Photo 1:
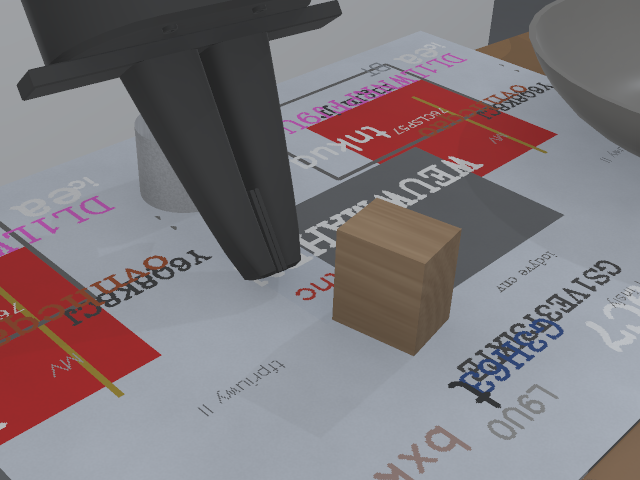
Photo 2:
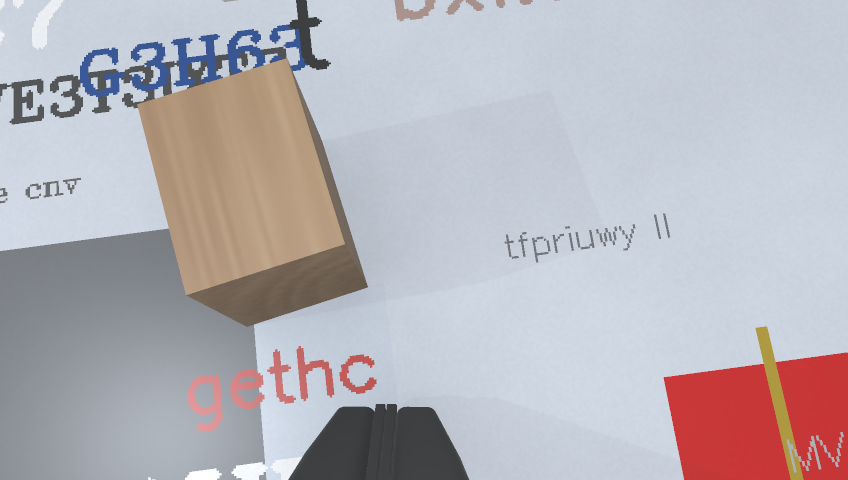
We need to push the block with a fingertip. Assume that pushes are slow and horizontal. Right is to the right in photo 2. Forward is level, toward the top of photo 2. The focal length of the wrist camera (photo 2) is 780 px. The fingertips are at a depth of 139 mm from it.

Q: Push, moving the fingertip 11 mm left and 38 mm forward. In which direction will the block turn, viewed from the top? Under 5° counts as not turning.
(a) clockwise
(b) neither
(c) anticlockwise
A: c
